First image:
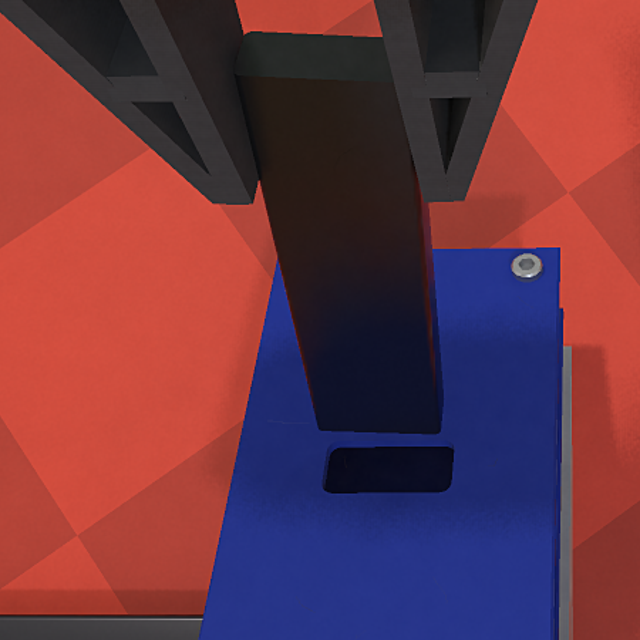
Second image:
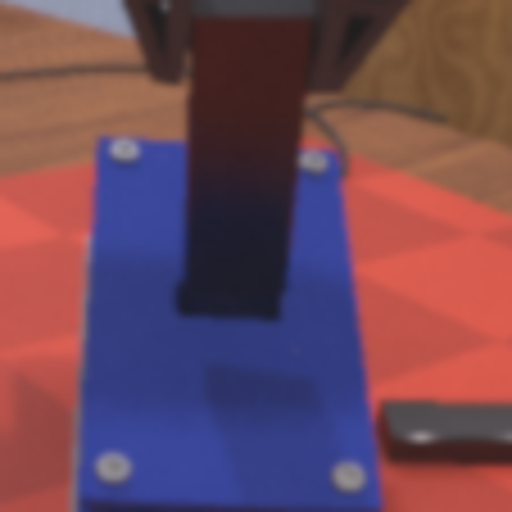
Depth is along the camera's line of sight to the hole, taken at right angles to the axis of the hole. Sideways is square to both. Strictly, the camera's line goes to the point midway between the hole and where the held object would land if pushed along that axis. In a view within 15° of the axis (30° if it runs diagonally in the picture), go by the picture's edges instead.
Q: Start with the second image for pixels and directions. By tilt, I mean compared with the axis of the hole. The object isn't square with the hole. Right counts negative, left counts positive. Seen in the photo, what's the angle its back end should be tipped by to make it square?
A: -4°
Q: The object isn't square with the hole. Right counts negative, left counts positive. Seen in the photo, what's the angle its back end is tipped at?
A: 4°
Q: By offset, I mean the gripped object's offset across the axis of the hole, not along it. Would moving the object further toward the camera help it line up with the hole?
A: No
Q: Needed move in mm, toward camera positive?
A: -3 mm
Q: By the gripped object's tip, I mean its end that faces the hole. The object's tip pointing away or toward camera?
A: away
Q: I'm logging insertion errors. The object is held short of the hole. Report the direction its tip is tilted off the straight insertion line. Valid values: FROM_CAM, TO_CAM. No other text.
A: FROM_CAM
